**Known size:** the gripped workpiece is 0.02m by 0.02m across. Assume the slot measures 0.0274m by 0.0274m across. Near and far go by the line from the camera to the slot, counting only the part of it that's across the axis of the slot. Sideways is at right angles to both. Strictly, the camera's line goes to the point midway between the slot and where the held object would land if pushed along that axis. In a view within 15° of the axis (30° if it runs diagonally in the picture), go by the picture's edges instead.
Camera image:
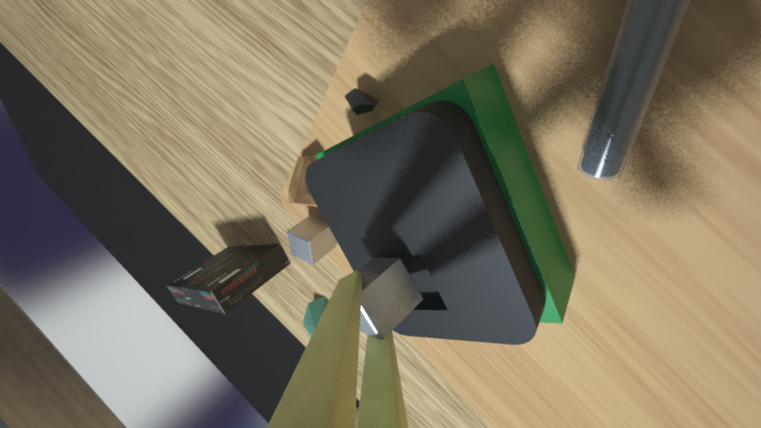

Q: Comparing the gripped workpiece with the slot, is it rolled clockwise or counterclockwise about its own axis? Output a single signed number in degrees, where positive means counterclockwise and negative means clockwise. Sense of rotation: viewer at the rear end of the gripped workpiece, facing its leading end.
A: 2.4
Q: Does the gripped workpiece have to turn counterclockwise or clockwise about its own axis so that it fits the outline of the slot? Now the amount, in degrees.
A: 2.4° clockwise
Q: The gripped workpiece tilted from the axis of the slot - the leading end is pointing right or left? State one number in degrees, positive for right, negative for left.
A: 6.4
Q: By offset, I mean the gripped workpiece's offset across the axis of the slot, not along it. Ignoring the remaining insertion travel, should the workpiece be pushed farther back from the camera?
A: Yes.
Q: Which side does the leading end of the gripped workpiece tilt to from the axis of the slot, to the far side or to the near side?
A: Near side
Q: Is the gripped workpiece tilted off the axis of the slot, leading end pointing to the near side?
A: Yes
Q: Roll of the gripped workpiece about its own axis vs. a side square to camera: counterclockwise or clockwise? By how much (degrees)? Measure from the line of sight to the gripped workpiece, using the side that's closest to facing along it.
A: 24.9° clockwise
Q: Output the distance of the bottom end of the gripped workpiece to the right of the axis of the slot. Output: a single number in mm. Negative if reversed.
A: -5.4
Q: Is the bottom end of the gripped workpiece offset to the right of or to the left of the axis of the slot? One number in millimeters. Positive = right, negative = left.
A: -5.4
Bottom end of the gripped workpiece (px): [398, 276]
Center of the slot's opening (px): [408, 284]
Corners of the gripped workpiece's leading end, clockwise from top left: [376, 258], [400, 258], [422, 296], [396, 292]
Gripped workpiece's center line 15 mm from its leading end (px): [373, 299]
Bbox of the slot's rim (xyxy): [372, 254, 448, 310]
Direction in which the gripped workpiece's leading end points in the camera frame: [0.70, -0.52, 0.49]
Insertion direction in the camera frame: [0.55, -0.47, 0.69]
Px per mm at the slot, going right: 2.4
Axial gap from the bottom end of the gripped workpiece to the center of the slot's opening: 2.6 mm
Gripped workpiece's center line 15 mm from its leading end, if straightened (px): [378, 299]
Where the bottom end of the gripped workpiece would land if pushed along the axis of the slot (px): [401, 272]
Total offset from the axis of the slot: 6.1 mm
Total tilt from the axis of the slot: 14.4°
